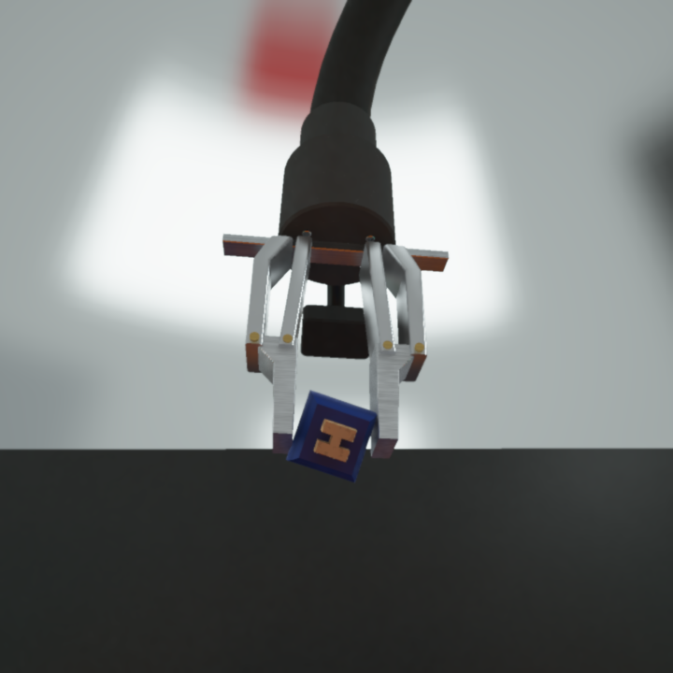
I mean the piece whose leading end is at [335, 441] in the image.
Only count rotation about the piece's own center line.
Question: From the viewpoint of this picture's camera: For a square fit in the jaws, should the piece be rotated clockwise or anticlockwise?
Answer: Anticlockwise

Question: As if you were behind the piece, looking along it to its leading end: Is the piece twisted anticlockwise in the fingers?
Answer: Yes

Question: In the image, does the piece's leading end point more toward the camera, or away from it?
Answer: Toward

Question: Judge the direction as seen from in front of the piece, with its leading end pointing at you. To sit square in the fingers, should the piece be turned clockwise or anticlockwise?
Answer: Anticlockwise

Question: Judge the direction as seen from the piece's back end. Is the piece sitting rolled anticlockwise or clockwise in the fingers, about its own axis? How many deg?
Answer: Anticlockwise, 16°
